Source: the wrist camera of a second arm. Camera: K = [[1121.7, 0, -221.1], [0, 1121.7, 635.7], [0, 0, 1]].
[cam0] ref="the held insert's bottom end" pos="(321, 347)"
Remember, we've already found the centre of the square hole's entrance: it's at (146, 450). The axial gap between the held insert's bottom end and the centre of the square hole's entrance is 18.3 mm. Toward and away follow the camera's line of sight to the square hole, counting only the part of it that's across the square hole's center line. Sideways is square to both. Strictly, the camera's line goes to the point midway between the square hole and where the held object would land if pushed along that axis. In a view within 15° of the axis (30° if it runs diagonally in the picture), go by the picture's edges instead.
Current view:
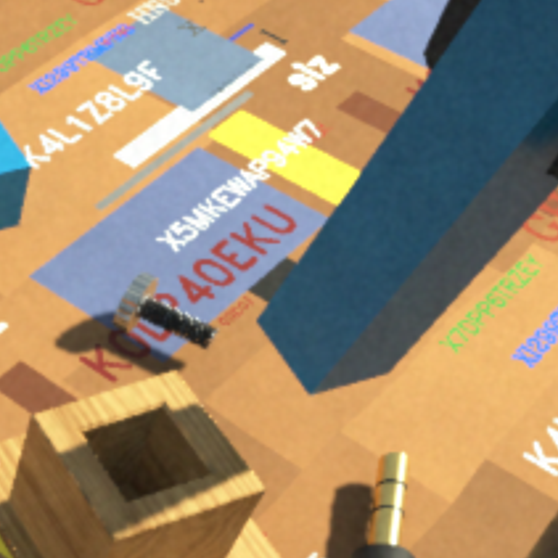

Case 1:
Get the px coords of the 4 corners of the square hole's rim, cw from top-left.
(81, 429), (163, 403), (213, 471), (128, 499)
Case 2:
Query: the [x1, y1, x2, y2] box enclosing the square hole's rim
[81, 403, 213, 499]
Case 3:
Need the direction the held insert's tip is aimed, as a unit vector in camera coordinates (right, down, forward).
[-0.11, 0.45, 0.89]
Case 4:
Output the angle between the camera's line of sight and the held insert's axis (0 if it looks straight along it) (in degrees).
51°
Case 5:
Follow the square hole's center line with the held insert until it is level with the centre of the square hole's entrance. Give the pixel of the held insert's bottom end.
(285, 412)
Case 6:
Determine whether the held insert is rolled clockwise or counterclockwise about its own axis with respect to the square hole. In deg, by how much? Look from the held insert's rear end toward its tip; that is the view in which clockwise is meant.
counterclockwise, 1°
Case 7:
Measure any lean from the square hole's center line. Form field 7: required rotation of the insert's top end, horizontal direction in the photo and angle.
Left, 8°
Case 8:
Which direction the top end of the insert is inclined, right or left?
It is inclined to the right.
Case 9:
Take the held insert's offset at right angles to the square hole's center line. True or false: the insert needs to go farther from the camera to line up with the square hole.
False
